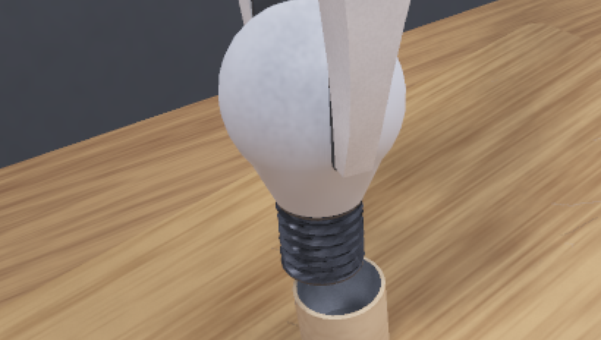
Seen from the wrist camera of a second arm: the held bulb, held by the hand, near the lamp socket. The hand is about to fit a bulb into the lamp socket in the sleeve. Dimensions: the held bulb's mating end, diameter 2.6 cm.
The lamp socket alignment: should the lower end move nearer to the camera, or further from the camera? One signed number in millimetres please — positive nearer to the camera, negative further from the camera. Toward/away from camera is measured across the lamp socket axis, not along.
1.6

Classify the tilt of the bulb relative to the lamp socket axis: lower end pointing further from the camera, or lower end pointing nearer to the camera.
nearer

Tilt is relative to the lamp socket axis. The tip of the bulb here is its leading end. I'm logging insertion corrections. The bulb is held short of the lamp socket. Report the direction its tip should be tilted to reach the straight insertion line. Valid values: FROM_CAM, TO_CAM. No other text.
FROM_CAM

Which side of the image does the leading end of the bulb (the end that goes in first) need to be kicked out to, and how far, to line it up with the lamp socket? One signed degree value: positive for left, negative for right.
-4°

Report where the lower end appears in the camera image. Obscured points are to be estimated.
[323, 261]

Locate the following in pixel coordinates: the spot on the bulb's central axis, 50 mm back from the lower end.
[314, 116]

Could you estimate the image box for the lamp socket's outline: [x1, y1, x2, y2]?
[296, 254, 381, 315]

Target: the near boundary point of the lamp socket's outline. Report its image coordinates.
[343, 314]

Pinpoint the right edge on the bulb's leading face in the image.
[361, 258]

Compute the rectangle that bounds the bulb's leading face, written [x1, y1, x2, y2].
[284, 238, 361, 285]

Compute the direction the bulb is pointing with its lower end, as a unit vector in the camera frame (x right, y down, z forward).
[-0.05, 0.77, 0.63]

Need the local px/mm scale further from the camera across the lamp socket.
2.2

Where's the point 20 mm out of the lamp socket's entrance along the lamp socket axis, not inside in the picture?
[332, 237]

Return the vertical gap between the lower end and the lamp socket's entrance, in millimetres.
9.3 mm

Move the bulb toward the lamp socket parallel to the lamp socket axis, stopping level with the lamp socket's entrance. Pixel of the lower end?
[326, 282]
